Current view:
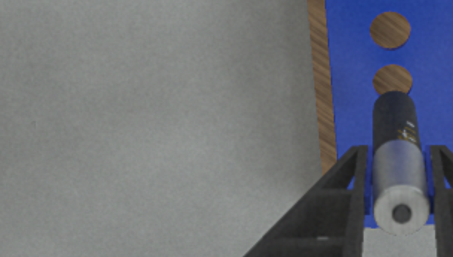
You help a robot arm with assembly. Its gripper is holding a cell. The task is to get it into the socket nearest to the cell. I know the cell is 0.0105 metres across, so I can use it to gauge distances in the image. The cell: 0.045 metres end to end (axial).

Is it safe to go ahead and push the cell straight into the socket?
Yes. It's lined up and straight, so guide it straight in.
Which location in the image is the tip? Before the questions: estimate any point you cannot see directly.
(394, 109)
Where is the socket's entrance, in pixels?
(392, 83)
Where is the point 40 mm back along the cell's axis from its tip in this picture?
(400, 199)
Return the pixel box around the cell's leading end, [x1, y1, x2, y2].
[373, 90, 414, 128]
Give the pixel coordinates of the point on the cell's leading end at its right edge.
(414, 108)
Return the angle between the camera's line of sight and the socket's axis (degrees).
23 deg
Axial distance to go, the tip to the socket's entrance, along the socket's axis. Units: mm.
16.9 mm
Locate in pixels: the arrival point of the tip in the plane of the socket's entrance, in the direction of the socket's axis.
(392, 83)
